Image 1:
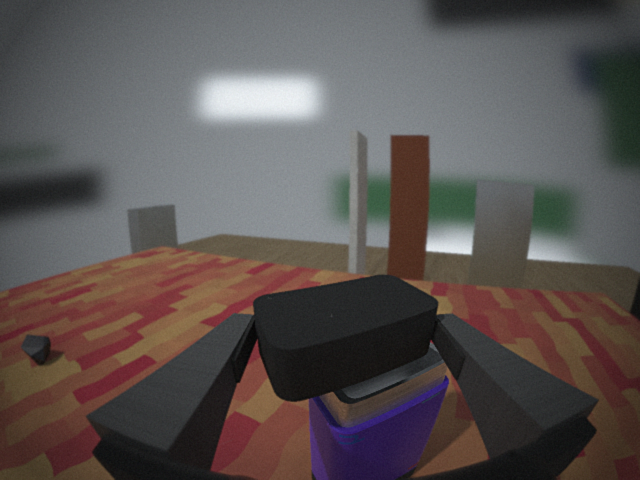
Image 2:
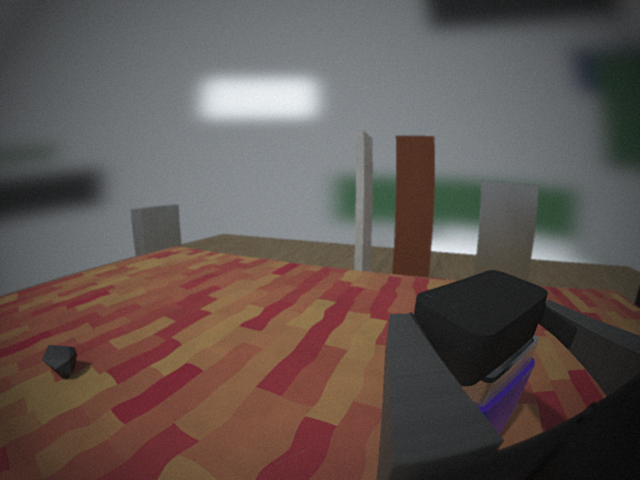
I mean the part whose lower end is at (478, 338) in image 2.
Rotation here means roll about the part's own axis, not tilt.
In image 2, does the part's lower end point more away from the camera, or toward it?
Away
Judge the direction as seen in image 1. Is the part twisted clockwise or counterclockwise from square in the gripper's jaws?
Counterclockwise
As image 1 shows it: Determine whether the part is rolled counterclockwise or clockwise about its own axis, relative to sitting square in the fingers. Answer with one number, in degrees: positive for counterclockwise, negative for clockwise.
+24
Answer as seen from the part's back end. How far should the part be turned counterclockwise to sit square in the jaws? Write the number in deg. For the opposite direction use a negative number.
-24
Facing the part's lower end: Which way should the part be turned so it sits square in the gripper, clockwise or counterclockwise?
Counterclockwise
